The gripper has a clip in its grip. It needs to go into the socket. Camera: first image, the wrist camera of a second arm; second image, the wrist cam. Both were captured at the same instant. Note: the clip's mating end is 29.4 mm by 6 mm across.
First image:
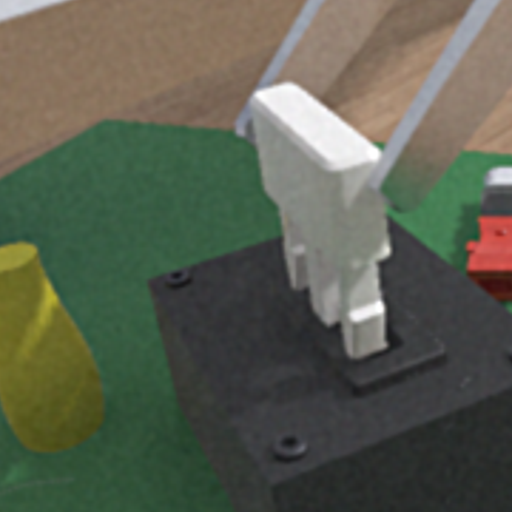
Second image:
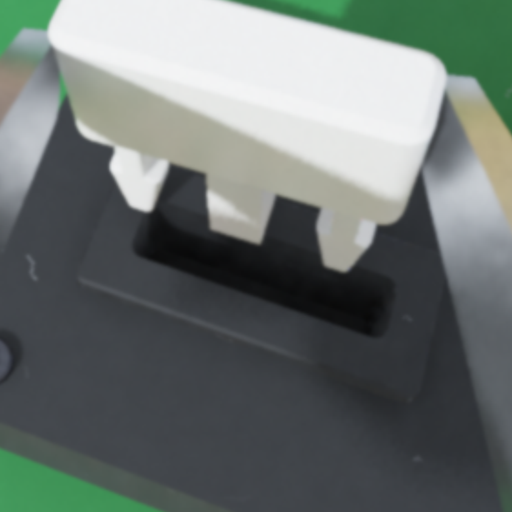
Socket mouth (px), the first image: [349, 311]
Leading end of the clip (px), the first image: [335, 313]
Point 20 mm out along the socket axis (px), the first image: [334, 212]
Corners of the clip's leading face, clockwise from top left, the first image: [290, 283], [320, 273], [386, 347], [353, 359]
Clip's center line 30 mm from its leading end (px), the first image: [314, 159]
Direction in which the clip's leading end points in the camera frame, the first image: [0.11, 0.86, 0.51]
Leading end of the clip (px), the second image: [243, 214]
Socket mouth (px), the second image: [263, 266]
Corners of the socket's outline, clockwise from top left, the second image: [150, 196], [400, 280], [384, 342], [127, 253]
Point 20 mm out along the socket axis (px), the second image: [278, 202]
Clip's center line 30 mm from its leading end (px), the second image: [242, 86]
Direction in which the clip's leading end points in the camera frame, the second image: [0.04, 0.52, 0.85]
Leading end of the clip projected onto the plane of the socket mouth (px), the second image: [241, 224]
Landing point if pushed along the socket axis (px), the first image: [338, 328]
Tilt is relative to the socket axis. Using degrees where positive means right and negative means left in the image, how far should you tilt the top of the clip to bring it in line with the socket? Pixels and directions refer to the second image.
3.5°
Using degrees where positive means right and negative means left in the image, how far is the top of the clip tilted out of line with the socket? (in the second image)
-3.5°
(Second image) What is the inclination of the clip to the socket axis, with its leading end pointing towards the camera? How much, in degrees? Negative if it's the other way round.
0.7
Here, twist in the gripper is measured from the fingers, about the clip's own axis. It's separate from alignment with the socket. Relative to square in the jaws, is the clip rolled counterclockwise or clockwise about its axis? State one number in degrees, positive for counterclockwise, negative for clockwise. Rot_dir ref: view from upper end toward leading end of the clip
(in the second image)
-12.7
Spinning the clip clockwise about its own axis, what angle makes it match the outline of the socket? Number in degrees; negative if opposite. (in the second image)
0.3
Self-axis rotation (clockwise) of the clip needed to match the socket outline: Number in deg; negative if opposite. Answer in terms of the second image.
0.3
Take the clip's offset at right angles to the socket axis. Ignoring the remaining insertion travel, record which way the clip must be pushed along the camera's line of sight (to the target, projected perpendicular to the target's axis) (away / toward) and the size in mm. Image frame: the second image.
Toward, 5 mm
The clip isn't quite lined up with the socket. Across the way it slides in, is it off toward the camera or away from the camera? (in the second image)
away
